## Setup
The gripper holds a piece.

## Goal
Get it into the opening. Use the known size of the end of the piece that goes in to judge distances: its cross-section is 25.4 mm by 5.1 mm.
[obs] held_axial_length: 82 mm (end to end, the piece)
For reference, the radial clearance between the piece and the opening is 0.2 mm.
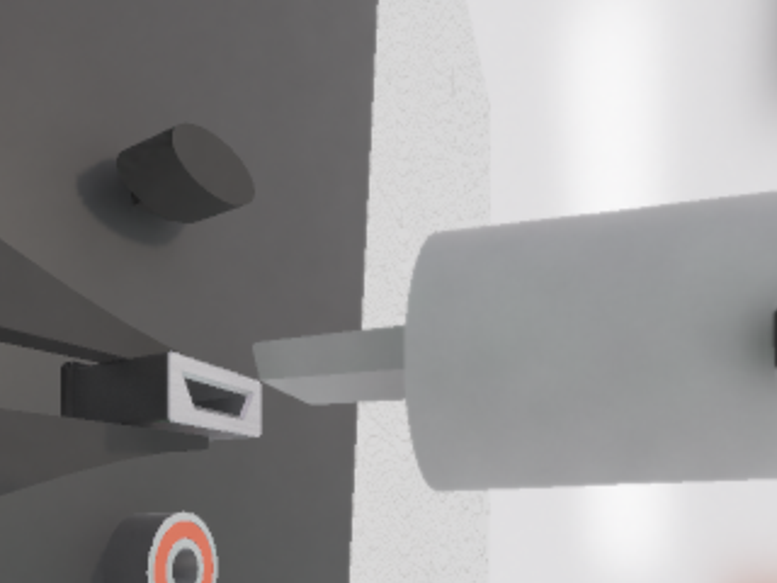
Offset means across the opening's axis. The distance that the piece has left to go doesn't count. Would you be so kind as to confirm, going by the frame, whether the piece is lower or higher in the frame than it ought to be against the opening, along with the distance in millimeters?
Higher, 2 mm
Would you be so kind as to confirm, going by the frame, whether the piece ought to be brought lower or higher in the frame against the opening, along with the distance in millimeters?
Lower, 2 mm
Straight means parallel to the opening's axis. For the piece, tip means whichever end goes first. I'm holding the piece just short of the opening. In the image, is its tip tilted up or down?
Up
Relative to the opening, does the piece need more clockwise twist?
No.
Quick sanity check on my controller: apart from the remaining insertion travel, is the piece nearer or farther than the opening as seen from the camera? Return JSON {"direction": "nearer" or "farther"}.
{"direction": "nearer"}
